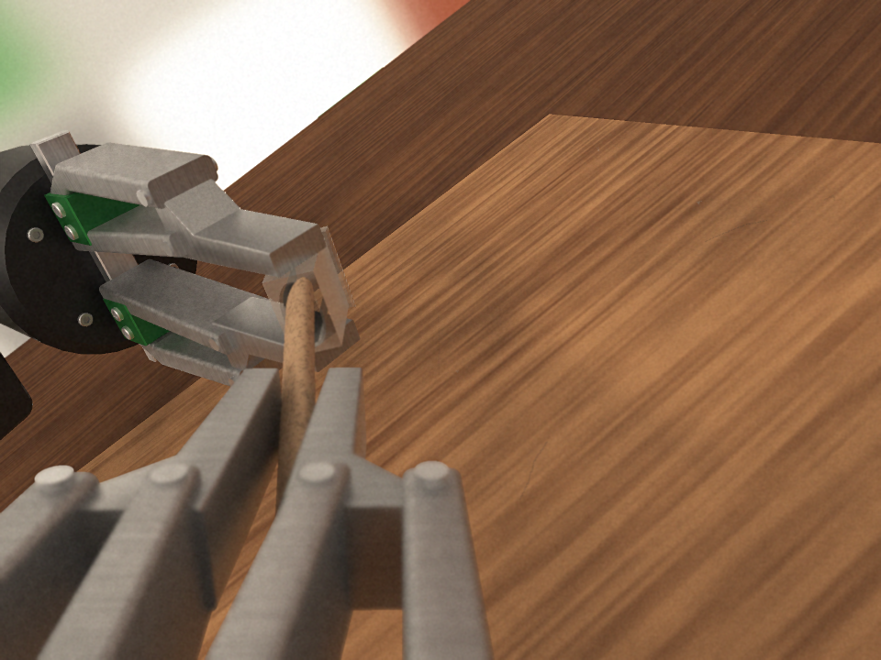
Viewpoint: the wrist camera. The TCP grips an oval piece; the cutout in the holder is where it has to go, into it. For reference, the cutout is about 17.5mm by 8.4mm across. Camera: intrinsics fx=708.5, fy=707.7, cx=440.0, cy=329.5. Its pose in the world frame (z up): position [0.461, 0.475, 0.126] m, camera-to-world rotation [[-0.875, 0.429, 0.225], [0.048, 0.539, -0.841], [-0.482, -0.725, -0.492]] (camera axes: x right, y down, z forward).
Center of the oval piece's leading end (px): [299, 304]
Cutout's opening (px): [303, 315]
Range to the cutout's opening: 17.9 cm
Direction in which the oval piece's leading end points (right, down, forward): [-0.15, -0.54, 0.83]
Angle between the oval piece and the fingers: 16°
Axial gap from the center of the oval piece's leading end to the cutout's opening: 2.4 mm
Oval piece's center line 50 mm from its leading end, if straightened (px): [261, 435]
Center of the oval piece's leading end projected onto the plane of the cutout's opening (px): [301, 299]
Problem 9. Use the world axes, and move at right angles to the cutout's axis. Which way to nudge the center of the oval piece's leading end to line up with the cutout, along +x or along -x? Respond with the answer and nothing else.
+x
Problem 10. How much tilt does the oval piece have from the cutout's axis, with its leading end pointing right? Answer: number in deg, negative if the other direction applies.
-8
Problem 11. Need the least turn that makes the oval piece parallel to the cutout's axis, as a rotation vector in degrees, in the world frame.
[5, 0, -5]
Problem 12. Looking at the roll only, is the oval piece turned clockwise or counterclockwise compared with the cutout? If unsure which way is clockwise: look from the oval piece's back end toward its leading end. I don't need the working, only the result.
Clockwise
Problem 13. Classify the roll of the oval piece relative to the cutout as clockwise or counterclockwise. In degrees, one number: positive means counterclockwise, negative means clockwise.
-29
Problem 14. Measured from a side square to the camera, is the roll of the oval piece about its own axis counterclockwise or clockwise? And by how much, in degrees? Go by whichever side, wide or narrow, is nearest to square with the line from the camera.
Clockwise, 8°
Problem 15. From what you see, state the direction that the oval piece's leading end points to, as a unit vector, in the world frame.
[0.09, -0.99, 0.06]
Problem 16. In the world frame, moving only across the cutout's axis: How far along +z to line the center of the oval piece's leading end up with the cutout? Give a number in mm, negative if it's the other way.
-4.0
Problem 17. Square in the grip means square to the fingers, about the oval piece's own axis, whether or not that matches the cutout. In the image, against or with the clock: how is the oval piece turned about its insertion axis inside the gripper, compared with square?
with the clock
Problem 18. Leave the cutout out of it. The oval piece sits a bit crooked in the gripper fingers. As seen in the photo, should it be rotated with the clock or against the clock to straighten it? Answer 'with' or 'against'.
against
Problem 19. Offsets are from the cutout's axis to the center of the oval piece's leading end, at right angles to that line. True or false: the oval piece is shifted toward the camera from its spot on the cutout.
True
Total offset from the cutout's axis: 4.5 mm
